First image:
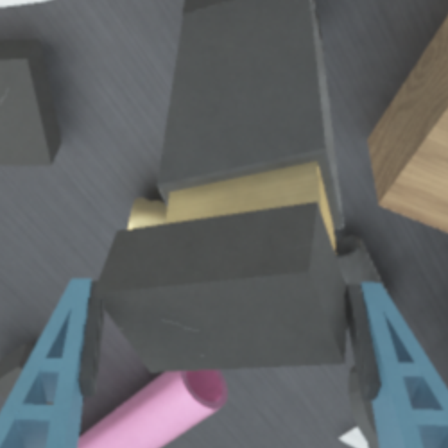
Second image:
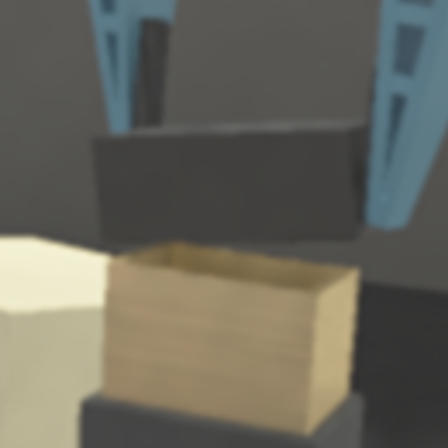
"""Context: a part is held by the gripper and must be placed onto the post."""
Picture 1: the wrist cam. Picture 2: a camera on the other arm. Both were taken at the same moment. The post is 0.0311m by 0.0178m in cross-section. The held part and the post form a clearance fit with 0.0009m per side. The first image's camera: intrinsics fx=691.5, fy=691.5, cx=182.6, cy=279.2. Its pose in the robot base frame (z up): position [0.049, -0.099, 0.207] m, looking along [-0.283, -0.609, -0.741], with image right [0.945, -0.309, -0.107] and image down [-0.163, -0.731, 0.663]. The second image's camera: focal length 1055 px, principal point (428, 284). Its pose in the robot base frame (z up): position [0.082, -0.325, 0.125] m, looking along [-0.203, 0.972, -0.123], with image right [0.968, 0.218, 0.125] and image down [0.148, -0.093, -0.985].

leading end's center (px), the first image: (233, 261)
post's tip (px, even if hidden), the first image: (251, 276)
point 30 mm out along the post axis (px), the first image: (250, 409)
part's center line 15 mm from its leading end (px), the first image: (219, 327)
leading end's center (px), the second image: (253, 230)
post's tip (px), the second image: (235, 265)
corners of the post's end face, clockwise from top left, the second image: (105, 261), (165, 240), (357, 269), (318, 294)
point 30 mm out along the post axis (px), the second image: (249, 52)
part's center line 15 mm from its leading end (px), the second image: (246, 129)
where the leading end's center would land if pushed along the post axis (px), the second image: (252, 254)
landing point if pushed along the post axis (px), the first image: (234, 247)
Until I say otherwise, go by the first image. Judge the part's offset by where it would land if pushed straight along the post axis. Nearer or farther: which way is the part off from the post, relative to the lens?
Nearer
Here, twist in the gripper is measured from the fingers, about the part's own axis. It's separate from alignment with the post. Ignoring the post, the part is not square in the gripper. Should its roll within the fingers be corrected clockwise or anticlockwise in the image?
Clockwise
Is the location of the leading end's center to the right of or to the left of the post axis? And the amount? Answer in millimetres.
left, 3.4 mm
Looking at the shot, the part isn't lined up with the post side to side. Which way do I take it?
Right
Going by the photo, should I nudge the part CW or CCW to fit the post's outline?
Nudge it 3° CW.
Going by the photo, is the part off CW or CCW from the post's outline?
It's off 3° CCW.
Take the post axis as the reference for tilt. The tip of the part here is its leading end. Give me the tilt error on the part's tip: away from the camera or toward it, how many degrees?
Toward the camera, 2°
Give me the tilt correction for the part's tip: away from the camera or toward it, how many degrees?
Away from the camera, 2°
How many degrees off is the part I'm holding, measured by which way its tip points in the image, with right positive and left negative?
8°
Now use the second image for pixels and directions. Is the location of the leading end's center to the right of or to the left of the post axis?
right
